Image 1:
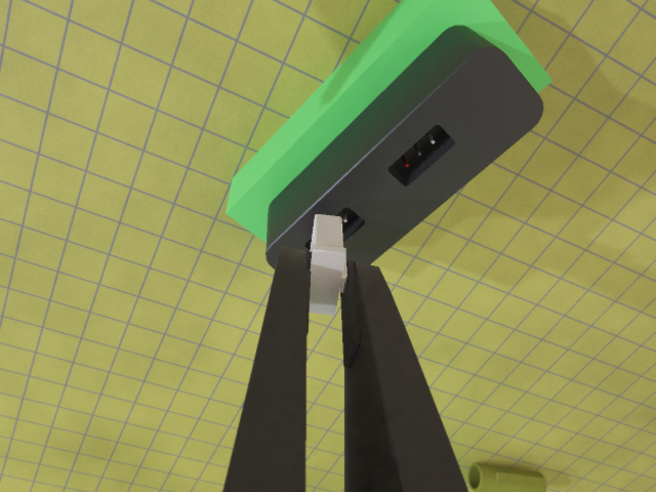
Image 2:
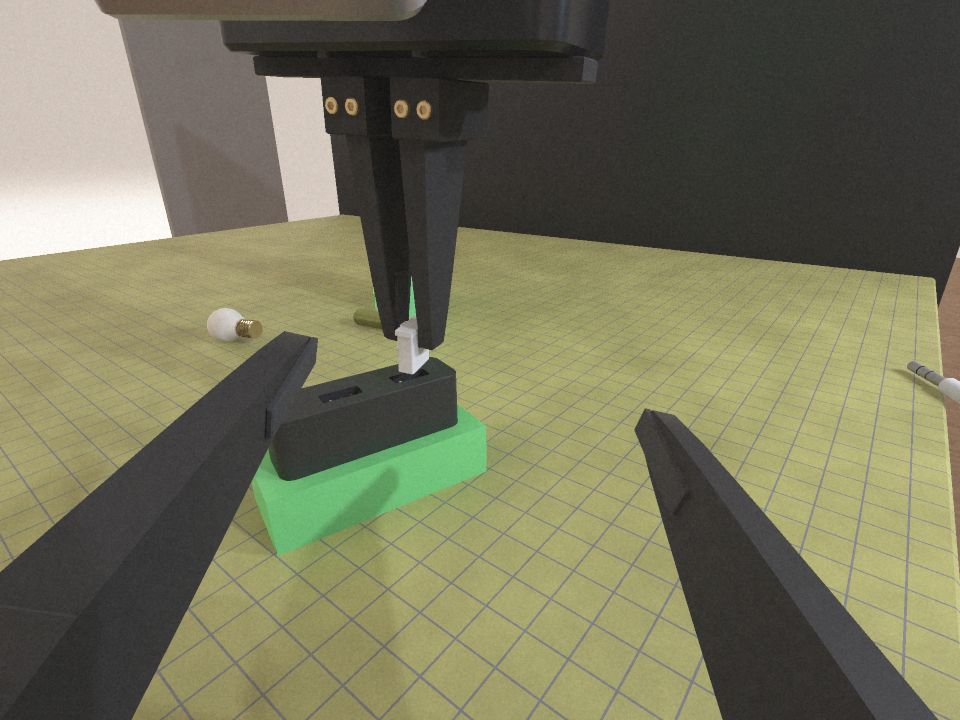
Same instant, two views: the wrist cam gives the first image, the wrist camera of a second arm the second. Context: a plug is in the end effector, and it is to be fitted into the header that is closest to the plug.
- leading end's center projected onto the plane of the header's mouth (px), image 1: (323, 230)
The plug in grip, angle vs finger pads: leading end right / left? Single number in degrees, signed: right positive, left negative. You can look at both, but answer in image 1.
0
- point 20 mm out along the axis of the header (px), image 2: (405, 331)
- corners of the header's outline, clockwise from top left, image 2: (387, 377), (422, 368), (430, 374), (395, 383)
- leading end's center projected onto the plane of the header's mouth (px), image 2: (415, 377)
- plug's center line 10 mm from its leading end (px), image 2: (413, 343)
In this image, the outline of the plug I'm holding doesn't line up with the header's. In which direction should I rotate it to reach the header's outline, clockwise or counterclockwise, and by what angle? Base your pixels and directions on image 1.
Clockwise, 37°.
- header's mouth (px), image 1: (334, 234)
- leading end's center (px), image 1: (324, 241)
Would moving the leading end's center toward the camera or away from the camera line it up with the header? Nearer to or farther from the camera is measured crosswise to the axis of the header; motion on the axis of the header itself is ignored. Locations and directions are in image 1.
away
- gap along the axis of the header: 5.6 mm
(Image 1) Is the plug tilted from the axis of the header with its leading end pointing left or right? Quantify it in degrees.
3° right
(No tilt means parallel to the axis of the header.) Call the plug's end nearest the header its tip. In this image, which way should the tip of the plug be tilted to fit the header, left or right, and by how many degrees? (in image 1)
Left, 3 degrees
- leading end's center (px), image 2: (414, 365)
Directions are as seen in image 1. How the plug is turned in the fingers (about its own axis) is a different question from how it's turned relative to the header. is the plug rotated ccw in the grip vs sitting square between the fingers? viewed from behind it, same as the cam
yes
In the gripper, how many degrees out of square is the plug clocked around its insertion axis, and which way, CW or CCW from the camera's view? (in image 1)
7° CCW
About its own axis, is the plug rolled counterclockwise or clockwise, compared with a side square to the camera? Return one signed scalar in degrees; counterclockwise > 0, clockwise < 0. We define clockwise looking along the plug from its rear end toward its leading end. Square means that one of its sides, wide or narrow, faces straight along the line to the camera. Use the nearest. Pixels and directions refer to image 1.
-7
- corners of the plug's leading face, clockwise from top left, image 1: (315, 213), (342, 216), (333, 268), (307, 266)
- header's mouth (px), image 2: (409, 375)
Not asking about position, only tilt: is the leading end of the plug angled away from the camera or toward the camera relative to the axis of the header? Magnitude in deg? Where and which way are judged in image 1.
4° away
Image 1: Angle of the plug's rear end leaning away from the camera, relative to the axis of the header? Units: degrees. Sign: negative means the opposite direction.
-4
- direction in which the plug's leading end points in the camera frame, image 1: [0.00, -0.50, 0.87]
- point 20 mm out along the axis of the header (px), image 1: (341, 279)
